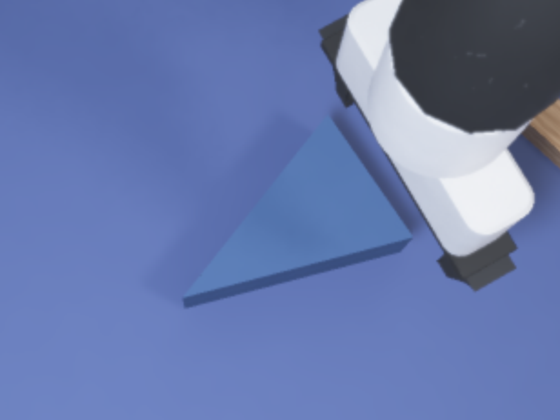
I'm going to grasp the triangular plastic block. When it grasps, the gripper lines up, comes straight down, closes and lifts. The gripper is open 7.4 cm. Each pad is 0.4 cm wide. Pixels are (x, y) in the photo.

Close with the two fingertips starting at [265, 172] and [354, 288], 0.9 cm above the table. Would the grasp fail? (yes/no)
no
